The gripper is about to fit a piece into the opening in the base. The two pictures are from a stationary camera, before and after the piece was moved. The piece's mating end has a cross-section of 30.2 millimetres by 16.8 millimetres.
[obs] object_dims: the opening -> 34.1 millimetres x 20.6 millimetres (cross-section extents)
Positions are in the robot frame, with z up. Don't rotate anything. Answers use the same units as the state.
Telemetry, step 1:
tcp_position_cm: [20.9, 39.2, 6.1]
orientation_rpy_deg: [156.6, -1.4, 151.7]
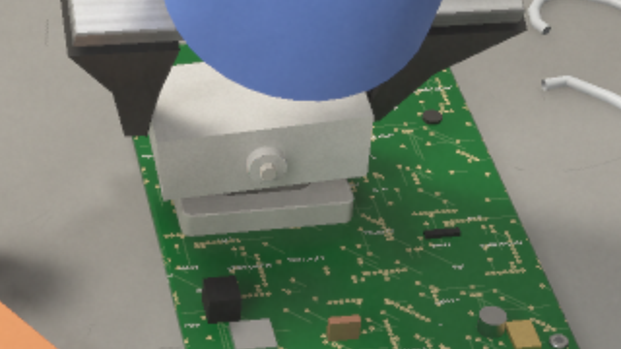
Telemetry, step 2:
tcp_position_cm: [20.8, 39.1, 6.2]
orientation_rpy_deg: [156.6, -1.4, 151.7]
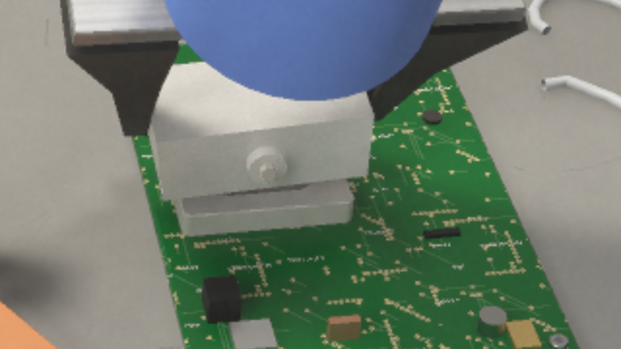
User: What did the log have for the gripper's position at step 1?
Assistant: [20.9, 39.2, 6.1]
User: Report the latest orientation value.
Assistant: [156.6, -1.4, 151.7]
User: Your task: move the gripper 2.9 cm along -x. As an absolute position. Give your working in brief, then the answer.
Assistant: Now at [20.8, 39.1, 6.2]
Move by [-2.9, 0.0, 0.0]
x: 20.8 - 2.9 = 17.9
y: 39.1 + 0.0 = 39.1
z: 6.2 + 0.0 = 6.2
Final answer: [17.9, 39.1, 6.2]
